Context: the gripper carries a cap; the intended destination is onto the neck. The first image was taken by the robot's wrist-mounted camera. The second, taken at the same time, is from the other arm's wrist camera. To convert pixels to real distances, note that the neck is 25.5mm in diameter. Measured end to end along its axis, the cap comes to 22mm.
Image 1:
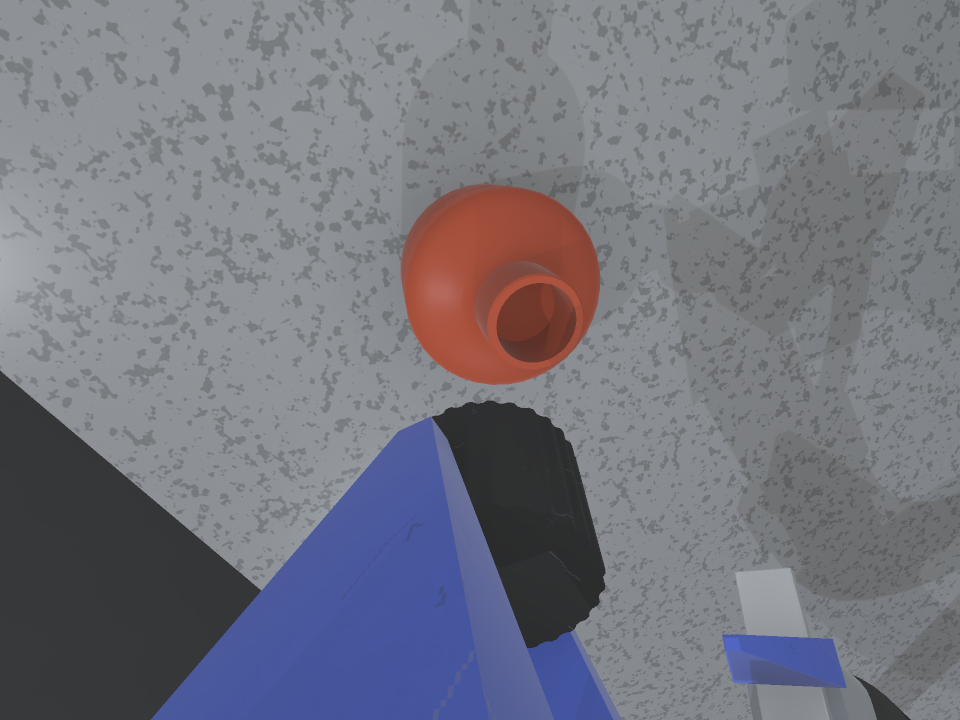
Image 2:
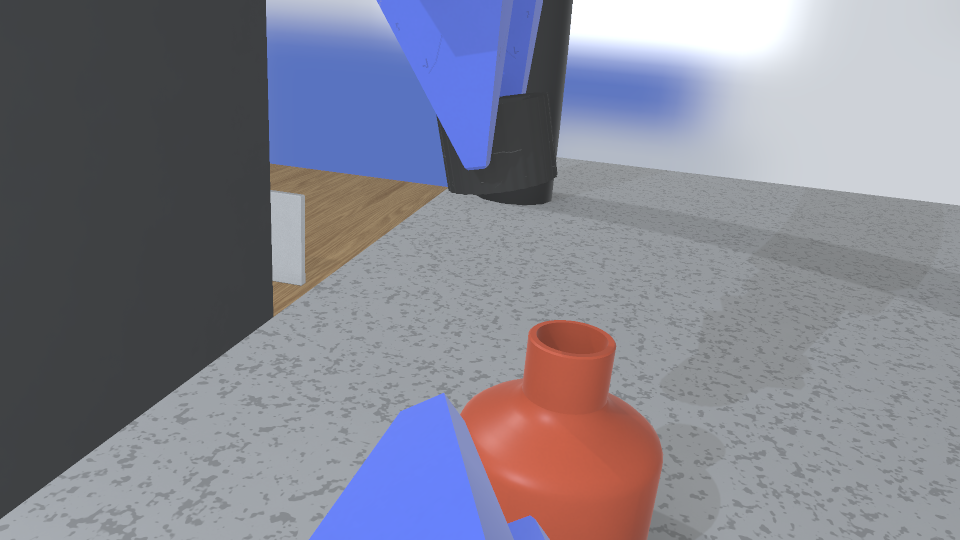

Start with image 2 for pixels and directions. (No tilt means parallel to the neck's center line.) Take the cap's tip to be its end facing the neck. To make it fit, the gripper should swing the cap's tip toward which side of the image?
Left
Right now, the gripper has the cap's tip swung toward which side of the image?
Right
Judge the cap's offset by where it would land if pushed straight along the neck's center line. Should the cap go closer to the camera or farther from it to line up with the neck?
Closer
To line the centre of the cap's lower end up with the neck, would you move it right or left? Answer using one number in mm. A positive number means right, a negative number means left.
+24.6
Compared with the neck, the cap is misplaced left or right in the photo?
Left
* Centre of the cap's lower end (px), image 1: (488, 473)
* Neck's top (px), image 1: (536, 324)
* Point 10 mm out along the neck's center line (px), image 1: (549, 336)
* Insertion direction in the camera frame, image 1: [-0.19, -0.36, 0.91]
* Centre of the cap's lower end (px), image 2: (502, 181)
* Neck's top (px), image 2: (572, 337)
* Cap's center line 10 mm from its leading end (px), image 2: (497, 145)
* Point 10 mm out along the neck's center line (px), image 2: (576, 305)
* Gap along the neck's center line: 42.9 mm
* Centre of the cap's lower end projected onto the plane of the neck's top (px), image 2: (489, 323)
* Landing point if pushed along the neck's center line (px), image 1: (454, 376)
